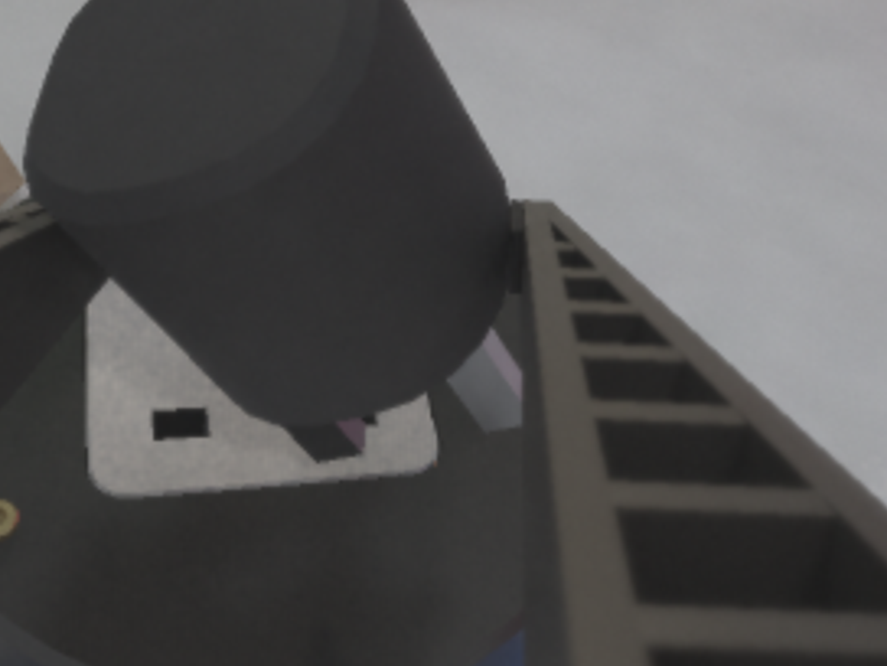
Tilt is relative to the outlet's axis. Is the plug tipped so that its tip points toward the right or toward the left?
Its tip points toward the right.
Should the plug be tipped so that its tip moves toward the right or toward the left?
Its tip should move toward the left.
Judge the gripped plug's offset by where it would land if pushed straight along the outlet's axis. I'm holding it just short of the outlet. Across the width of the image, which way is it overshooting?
To the right.
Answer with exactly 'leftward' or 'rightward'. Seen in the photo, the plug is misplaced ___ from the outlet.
rightward
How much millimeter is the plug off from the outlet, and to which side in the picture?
21.7 mm to the right
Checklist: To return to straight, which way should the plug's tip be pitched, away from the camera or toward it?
The tip should be pitched 13° toward the camera.
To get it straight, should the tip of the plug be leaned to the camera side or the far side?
Lean it 13° to the camera side.
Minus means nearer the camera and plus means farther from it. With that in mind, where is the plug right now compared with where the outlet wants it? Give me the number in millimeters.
-7.8 mm
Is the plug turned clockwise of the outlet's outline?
Yes.
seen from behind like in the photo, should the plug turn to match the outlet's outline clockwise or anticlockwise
anticlockwise
